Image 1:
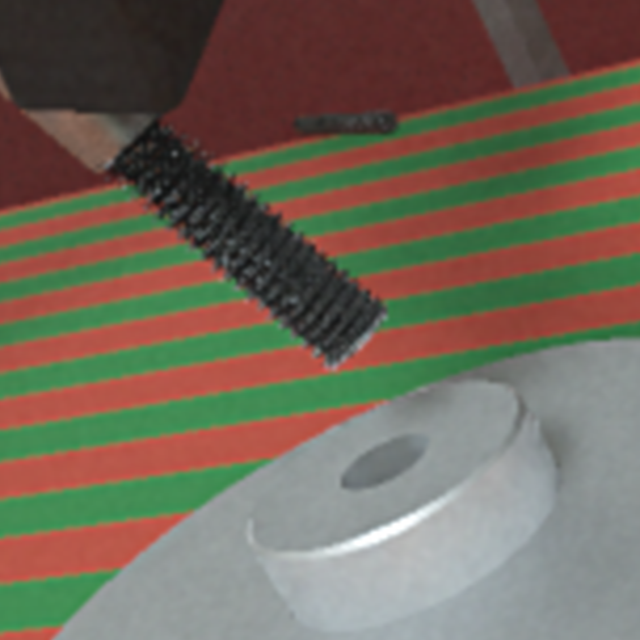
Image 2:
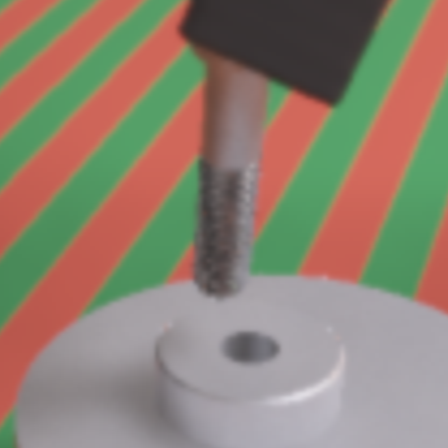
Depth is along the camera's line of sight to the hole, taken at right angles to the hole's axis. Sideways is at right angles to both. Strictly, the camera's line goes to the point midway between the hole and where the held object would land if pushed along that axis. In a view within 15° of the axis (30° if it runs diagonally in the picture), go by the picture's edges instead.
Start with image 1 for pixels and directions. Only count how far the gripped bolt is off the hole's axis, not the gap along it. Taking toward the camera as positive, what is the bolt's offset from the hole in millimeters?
-2.5 mm
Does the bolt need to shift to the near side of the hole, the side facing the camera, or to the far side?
near
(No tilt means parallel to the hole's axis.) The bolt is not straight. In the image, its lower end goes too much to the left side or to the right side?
right
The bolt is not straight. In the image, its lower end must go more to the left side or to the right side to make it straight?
left
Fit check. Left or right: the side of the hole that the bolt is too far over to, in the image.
Right
